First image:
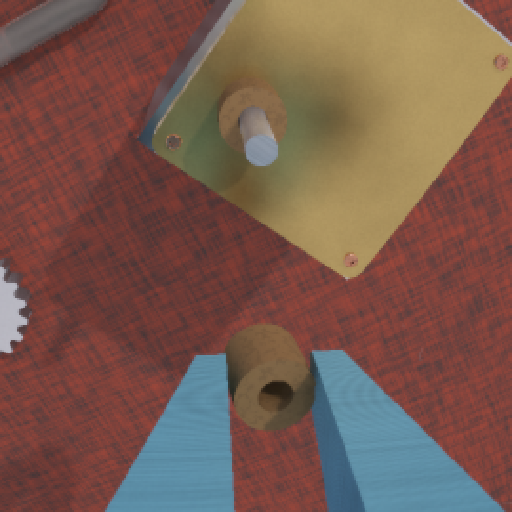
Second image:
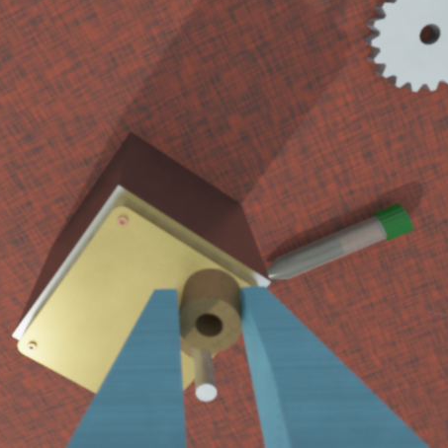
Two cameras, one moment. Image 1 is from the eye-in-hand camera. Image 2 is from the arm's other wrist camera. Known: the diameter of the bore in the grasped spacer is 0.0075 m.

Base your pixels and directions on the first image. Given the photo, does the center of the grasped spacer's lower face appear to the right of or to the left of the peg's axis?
left
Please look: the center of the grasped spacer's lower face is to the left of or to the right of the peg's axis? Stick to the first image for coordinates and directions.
left
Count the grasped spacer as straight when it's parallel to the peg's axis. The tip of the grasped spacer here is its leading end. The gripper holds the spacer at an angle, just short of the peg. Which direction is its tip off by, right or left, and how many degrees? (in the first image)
Left, 7.9 degrees
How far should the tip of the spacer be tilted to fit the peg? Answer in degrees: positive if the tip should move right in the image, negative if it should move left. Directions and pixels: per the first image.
+7.9°
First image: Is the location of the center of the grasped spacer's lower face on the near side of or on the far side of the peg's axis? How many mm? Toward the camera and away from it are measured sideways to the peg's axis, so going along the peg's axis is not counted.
far side, 43 mm
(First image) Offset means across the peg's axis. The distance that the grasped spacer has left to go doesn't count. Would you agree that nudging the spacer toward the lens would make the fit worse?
No
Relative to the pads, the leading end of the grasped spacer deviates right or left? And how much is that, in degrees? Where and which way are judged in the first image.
left, 7.9°
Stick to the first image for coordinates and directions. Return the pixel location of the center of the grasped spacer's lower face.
[260, 357]
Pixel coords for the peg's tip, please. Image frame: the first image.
[261, 150]
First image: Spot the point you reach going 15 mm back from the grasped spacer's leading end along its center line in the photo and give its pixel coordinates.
[274, 394]
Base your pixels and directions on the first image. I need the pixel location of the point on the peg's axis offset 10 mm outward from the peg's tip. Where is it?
[265, 163]
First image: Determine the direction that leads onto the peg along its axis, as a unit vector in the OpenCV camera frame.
[0.02, -0.33, 0.94]
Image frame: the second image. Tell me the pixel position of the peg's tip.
[206, 392]
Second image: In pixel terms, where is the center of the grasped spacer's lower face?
[212, 293]
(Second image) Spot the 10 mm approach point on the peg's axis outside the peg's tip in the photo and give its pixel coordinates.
[208, 414]
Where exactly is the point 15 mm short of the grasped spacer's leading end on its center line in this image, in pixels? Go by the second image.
[209, 323]
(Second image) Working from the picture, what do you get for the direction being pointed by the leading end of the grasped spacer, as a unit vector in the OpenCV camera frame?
[0.16, -0.34, 0.93]
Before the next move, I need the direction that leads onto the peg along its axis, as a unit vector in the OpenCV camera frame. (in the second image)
[0.02, -0.33, 0.94]
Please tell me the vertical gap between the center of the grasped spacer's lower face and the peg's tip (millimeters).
9 mm
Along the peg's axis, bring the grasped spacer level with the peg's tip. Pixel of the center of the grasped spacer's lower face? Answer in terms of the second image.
[209, 277]
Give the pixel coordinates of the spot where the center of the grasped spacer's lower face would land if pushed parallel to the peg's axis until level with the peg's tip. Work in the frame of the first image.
[257, 336]
